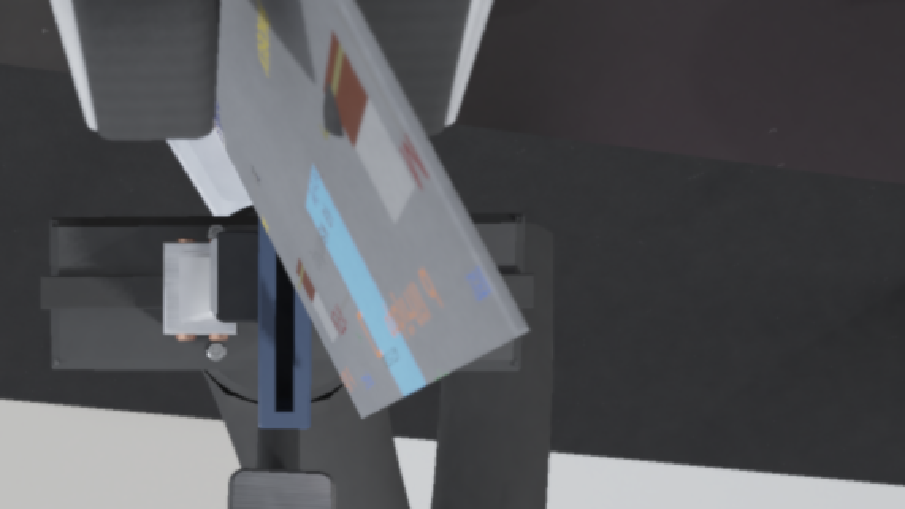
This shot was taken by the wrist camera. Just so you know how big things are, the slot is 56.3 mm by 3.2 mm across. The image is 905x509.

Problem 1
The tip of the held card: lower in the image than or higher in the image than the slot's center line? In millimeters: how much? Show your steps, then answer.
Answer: Leading end at (284, 259), slot at (285, 243)
Gap along the axis ≈ 12.5 mm
Pushed straight in, it lands at (283, 266)
Its miss has a component of 23.3 px toward the bottom of the picture
Scale that way ≈ 6.06 px/mm
Offset = 23.3 / 6.06 = 3.8 mm
=> lower, 3.8 mm
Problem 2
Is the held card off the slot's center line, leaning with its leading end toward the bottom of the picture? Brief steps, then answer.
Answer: Leading end at (284, 259)
50 mm back along its center line: (293, 144)
If it were straight, that would be at (287, 215)
The difference has a component of 71.3 px toward the top of the picture
At about 10.27 px/mm, that's 71.3 / 10.27 = 6.9 mm
Its tail end leans asin(6.9 / 50) = 8° that way, so its leading end points toward the bottom of the picture
=> yes
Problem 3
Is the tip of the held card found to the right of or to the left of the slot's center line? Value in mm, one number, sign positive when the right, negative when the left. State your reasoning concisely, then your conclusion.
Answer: Leading end at (284, 259), slot at (285, 243)
Gap along the axis ≈ 12.5 mm
Pushed straight in, it lands at (283, 266)
Its miss has a component of 1.7 px to the left
Scale that way ≈ 6.02 px/mm
Offset = 1.7 / 6.02 = 0.3 mm
=> -0.3
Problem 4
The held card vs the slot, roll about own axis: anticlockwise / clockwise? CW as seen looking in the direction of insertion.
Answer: anticlockwise
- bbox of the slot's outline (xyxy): [274, 69, 296, 412]
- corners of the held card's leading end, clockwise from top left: (207, 116), (213, 113), (362, 408), (357, 410)
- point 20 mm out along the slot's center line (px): (286, 228)
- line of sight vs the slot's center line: 6°
